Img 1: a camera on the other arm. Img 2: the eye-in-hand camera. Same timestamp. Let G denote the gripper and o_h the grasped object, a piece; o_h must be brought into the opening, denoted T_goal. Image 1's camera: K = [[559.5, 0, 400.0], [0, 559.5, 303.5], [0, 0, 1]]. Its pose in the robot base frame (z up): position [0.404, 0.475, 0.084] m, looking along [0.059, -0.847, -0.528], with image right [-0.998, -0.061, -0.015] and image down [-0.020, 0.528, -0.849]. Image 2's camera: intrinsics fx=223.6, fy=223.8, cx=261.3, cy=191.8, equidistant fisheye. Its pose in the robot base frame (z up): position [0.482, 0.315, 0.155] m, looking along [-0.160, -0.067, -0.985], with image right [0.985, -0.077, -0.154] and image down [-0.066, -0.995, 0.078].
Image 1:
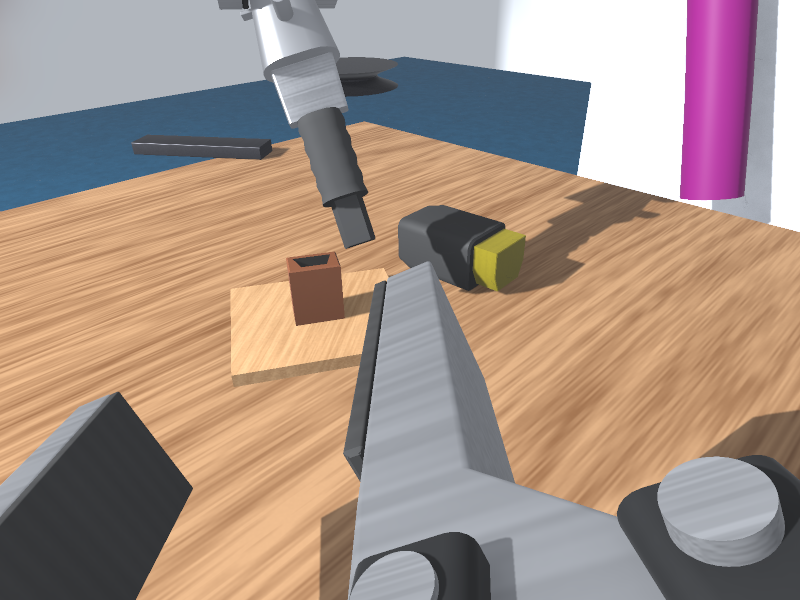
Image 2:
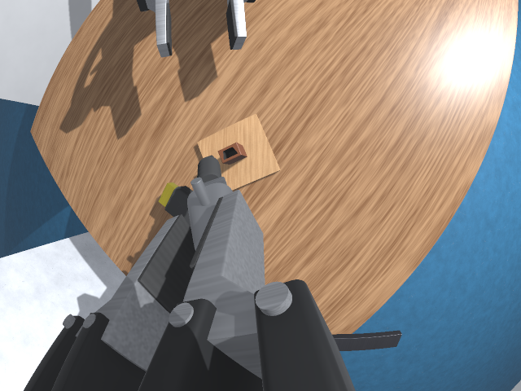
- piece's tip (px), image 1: (360, 243)
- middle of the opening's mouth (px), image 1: (312, 261)
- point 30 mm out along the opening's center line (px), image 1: (301, 158)
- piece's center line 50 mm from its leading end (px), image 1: (305, 75)
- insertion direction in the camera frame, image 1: [0.01, 0.85, 0.53]
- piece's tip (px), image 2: (208, 159)
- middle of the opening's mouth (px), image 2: (229, 152)
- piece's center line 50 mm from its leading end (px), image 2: (210, 197)
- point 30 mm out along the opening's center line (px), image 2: (213, 147)
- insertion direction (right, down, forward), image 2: [0.15, -0.08, 0.98]
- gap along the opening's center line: 4.2 mm
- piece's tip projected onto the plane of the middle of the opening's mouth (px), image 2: (211, 159)
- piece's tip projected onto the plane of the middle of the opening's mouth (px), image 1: (361, 256)

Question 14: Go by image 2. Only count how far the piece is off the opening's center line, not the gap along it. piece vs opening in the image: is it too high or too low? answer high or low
low

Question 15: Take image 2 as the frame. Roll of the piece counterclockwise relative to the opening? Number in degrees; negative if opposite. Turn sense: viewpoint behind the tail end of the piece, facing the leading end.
-8

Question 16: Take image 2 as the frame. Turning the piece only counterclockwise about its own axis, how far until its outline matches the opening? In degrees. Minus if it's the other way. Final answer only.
8

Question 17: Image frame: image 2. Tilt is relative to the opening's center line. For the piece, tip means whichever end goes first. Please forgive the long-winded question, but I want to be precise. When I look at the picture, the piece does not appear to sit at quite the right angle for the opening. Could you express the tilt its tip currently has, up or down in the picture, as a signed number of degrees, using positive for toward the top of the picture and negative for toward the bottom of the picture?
+19°

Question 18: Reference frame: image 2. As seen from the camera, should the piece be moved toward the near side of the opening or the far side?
near

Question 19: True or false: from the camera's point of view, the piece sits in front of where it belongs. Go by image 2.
False

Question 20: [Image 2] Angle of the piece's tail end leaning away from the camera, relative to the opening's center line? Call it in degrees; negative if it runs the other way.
-29
